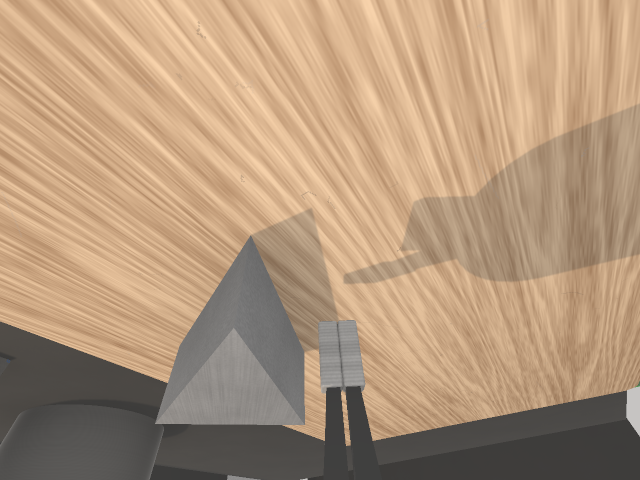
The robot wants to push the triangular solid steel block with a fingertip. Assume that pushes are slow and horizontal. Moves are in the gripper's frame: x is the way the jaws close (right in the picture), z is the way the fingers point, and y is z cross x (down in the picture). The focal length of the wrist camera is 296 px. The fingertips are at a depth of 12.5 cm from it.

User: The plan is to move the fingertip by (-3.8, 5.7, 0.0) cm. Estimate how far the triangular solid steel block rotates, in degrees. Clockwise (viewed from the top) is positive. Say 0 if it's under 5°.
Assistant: 28

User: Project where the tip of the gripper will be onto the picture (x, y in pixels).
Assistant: (264, 381)

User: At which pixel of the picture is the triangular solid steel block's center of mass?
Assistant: (240, 357)

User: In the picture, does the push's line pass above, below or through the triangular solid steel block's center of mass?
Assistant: Below it
